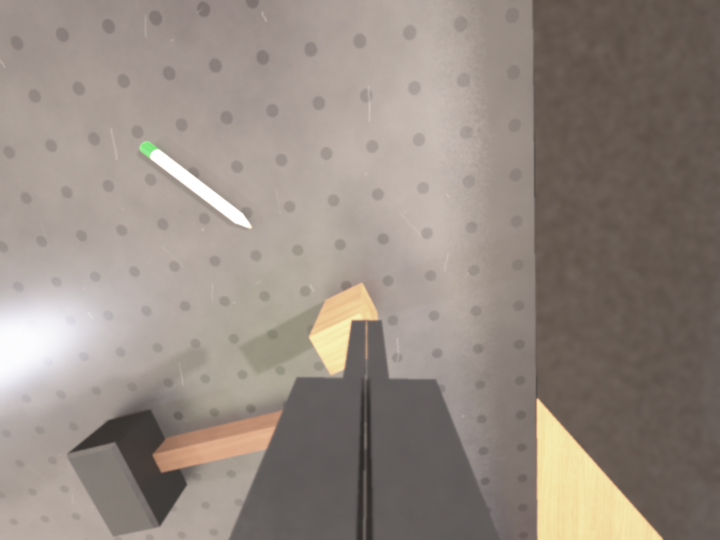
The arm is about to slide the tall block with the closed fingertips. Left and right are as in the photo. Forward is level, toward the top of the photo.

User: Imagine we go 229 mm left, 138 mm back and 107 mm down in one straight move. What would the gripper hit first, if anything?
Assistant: Nothing
